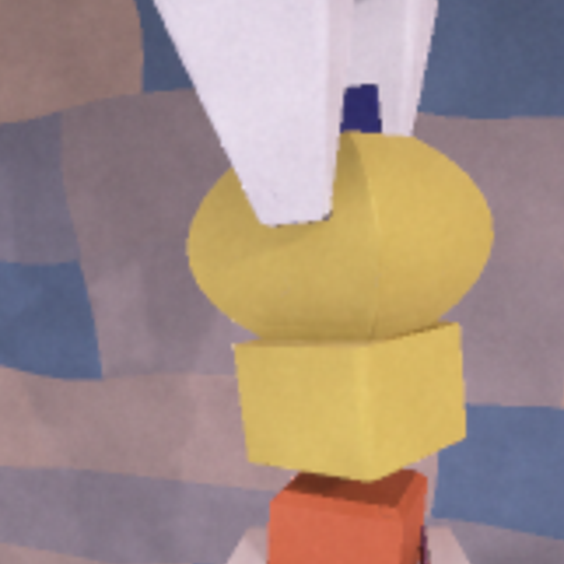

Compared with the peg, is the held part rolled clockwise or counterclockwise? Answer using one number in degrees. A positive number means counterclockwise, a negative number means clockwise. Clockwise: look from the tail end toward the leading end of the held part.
-24

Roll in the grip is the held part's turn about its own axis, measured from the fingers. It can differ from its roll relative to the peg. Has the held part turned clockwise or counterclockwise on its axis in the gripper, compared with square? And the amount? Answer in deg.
clockwise, 24°

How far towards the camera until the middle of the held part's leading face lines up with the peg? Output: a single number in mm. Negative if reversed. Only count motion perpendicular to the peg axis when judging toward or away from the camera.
-2.1

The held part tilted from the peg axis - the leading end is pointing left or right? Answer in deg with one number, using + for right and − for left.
+9

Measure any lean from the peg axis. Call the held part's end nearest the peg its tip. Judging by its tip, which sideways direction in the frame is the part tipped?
Right
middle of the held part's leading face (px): [358, 448]
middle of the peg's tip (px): [353, 480]
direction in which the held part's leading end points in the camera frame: [0.09, 0.96, 0.28]
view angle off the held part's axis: 75°
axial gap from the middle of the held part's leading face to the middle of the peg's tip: 7.1 mm
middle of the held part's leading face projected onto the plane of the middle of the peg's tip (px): [356, 484]
